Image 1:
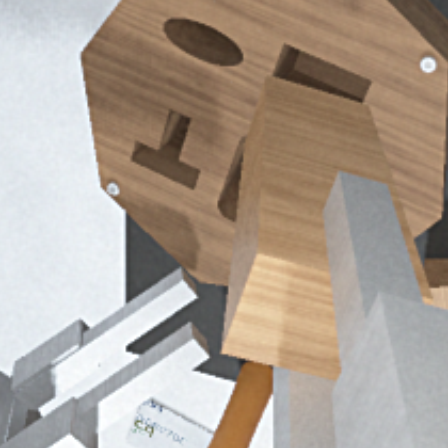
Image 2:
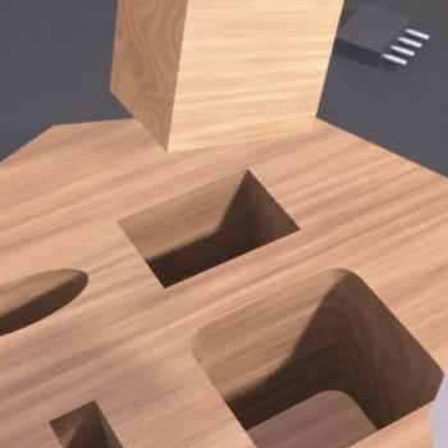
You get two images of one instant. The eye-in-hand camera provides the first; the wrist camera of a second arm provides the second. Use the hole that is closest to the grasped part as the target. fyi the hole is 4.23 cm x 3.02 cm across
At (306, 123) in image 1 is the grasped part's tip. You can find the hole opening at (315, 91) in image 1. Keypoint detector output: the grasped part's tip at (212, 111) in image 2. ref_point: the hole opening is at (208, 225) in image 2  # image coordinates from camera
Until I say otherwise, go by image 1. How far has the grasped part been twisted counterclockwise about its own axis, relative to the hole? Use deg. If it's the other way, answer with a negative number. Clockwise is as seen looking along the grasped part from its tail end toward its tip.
2
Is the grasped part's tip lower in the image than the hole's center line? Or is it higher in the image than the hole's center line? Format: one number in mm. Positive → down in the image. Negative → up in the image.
1.2
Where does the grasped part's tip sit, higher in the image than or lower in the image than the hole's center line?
lower
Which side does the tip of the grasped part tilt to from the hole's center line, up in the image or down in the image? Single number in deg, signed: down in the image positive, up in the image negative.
-3
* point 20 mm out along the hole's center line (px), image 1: (305, 105)
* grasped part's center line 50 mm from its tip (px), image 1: (311, 185)
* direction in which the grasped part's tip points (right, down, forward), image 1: [0.00, -0.41, 0.91]
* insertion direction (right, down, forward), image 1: [0.27, -0.35, 0.90]
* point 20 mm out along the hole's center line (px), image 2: (202, 170)
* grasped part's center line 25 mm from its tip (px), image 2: (228, 17)
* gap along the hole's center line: 37.1 mm
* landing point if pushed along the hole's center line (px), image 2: (222, 218)
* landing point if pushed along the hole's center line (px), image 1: (325, 95)
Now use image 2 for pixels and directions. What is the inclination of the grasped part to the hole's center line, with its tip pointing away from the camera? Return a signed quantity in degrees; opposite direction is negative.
-9
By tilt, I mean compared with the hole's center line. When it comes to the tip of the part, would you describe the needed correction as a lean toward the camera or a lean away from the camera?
Away
